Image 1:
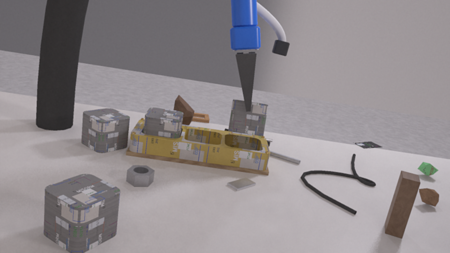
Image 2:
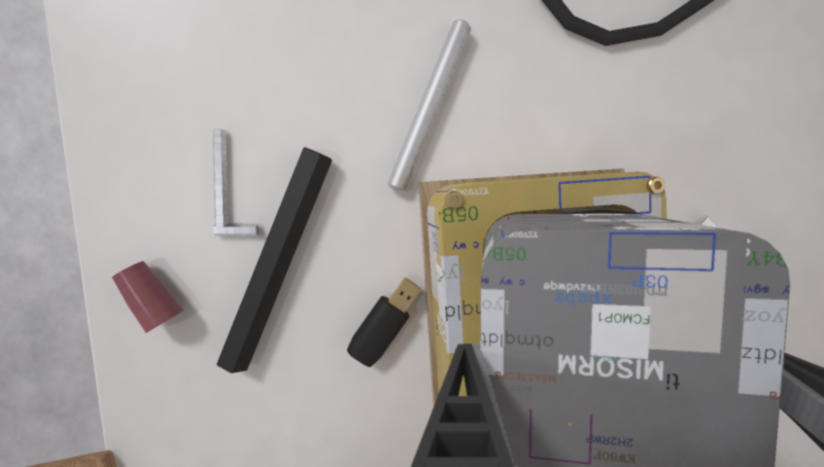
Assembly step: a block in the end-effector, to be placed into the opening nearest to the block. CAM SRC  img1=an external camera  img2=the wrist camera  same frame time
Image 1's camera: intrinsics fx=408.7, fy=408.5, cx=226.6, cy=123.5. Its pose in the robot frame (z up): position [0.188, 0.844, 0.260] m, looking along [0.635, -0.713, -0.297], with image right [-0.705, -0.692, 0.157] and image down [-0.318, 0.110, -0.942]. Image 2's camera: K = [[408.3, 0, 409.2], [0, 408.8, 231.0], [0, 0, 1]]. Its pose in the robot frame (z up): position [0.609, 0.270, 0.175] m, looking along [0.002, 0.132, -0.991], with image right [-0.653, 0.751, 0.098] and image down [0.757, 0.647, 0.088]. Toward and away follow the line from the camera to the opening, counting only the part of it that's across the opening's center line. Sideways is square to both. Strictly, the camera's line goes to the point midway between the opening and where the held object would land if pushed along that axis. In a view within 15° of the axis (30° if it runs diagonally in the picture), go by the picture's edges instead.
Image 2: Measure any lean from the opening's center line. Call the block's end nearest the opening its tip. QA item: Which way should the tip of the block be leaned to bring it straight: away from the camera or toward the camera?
The tip should be leaned 14.6° toward the camera.

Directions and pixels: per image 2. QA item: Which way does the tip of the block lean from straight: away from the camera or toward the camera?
The tip leans 14.6° away from the camera.

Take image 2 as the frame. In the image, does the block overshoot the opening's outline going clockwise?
Yes.

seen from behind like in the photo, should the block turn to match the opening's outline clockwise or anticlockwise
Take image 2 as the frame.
anticlockwise

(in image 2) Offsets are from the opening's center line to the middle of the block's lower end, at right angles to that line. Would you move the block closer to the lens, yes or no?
No

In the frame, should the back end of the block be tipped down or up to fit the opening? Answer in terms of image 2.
up

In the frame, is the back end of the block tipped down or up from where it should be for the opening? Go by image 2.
down

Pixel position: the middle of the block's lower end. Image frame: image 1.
(245, 133)

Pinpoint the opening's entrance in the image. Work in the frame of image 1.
(243, 142)

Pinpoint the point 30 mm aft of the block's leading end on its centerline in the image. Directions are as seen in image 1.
(248, 115)

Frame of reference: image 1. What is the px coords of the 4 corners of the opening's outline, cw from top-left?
(224, 133), (260, 138), (263, 151), (224, 146)

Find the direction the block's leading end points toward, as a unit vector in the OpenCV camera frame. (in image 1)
[-0.15, 0.99, 0.01]

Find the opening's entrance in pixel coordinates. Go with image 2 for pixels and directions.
(568, 293)

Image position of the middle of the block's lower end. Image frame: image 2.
(572, 301)

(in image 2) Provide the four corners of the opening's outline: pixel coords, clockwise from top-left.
(481, 214), (647, 201), (649, 366), (489, 384)

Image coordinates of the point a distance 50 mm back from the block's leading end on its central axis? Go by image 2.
(620, 365)

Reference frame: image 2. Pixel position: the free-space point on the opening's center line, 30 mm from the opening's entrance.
(618, 317)

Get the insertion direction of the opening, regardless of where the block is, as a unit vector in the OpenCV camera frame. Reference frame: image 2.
[-0.10, -0.09, 0.99]

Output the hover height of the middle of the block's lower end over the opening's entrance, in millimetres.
13.9 mm

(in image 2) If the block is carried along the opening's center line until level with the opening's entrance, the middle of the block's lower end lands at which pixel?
(553, 291)

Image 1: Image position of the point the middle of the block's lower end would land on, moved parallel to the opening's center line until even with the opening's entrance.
(243, 141)

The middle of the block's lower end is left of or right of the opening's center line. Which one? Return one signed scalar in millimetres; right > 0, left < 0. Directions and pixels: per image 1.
0.6
